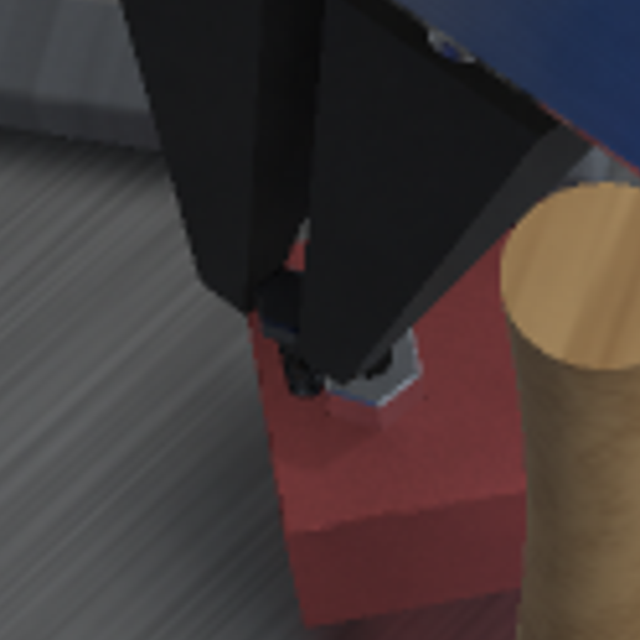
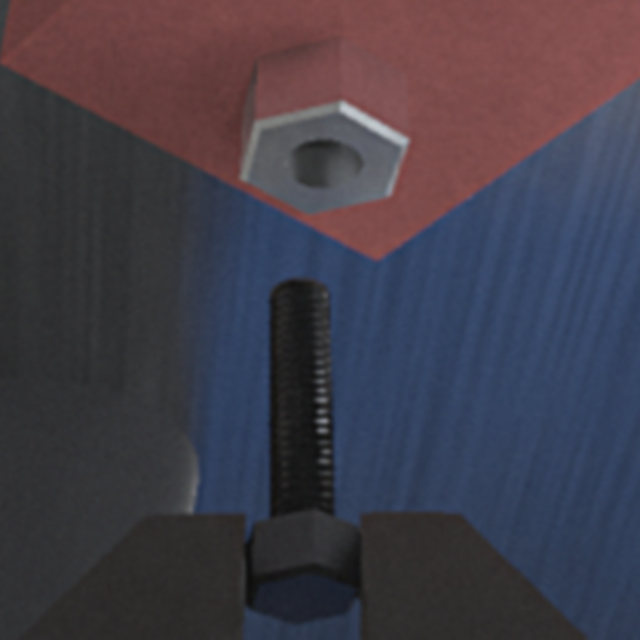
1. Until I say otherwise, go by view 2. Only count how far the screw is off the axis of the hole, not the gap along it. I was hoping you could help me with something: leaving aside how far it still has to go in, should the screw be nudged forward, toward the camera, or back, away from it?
forward
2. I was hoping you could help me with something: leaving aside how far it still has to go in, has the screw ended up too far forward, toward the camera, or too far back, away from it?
back
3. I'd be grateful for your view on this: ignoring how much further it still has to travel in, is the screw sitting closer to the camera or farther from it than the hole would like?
farther
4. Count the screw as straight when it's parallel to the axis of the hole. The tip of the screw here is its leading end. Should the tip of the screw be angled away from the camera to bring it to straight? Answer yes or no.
yes
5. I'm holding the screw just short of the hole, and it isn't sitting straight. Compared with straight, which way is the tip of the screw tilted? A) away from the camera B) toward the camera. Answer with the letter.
B
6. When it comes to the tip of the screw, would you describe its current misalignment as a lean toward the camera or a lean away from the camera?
Toward
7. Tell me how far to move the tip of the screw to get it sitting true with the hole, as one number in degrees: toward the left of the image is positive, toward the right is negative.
-1.5°
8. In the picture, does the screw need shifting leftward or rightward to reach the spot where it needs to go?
It needs shifting rightward.
